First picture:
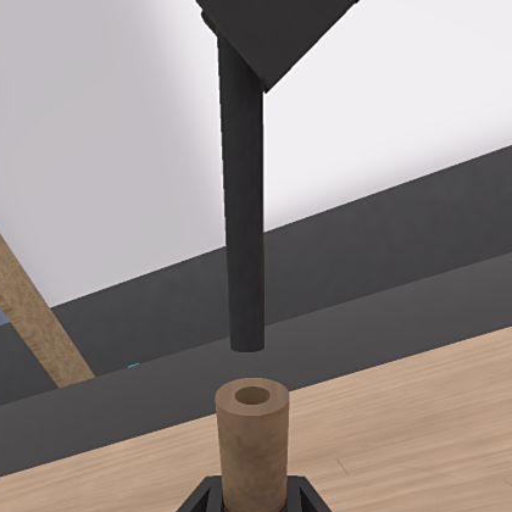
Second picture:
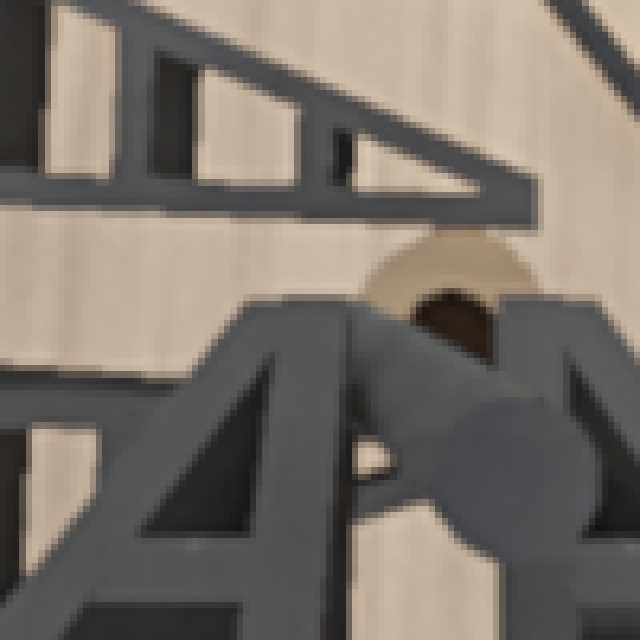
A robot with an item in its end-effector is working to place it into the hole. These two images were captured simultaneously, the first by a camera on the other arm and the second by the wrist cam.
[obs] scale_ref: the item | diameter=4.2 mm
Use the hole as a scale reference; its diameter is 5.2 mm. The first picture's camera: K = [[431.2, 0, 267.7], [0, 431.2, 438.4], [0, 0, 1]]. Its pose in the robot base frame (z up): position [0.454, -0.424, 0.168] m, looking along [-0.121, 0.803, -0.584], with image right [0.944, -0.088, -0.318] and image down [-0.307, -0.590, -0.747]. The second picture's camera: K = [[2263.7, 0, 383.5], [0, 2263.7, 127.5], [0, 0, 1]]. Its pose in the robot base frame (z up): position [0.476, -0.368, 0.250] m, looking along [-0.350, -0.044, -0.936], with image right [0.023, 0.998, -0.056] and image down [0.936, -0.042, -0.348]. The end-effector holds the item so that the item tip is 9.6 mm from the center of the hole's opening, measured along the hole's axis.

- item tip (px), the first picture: [247, 347]
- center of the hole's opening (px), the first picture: [252, 395]
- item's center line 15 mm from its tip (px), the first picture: [244, 208]
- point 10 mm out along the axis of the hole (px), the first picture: [250, 329]
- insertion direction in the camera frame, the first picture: [0.00, 0.81, 0.59]
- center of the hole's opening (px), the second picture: [451, 338]
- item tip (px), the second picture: [347, 340]
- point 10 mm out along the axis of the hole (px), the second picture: [447, 352]
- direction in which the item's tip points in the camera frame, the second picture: [-0.10, 0.03, 0.99]
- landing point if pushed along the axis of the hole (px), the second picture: [359, 329]
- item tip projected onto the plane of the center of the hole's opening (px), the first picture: [249, 413]
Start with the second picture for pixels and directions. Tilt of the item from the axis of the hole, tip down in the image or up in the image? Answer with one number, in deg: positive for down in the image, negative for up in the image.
-0.3
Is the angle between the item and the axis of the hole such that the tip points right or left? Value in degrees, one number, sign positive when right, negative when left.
-8.2
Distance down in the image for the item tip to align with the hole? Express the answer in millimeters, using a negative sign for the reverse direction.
0.5
